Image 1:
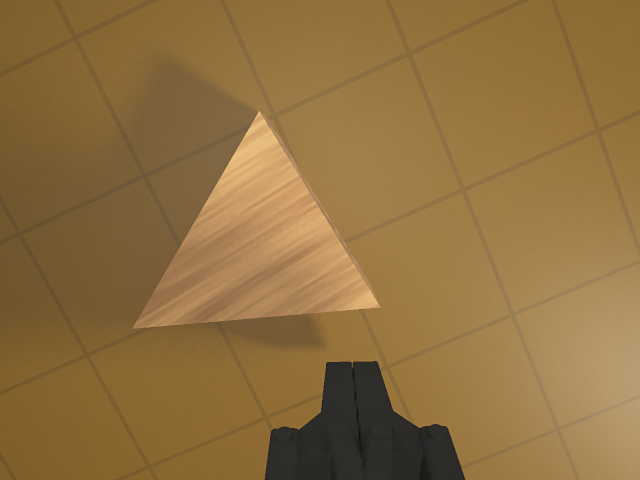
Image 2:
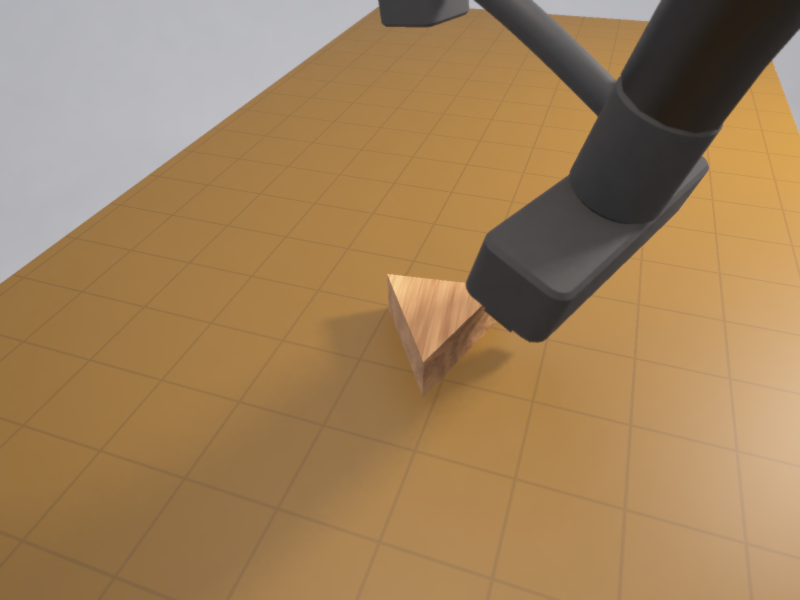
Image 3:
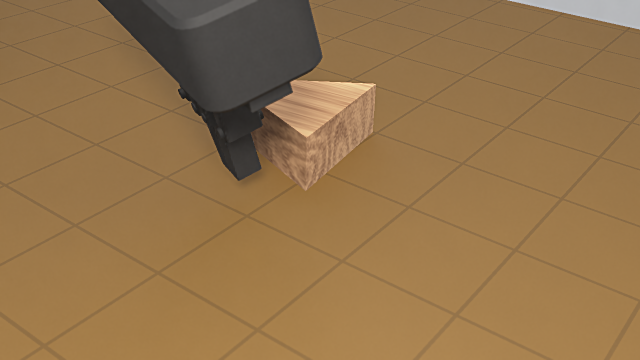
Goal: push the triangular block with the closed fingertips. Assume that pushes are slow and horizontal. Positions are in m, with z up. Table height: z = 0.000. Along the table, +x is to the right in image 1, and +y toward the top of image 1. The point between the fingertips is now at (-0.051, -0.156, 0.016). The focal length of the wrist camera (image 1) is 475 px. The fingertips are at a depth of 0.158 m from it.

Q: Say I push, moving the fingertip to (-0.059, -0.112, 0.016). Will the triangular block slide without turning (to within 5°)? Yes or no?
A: No
